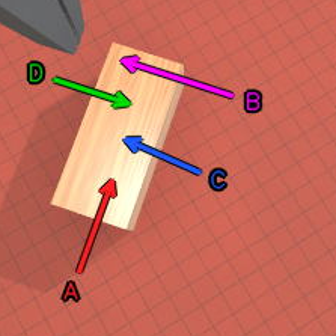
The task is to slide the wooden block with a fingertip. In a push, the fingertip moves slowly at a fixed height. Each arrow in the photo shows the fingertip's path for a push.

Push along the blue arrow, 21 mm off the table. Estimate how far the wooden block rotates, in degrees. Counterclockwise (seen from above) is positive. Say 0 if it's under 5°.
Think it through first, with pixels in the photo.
The push goes from [198, 172] to [126, 140].
In the photo, it goes mostly left.
The center of mass is at [123, 138].
The push's line passes through the center of mass.
Pushing left, through the center of mass, slides it with almost no turn.
Answer: 0
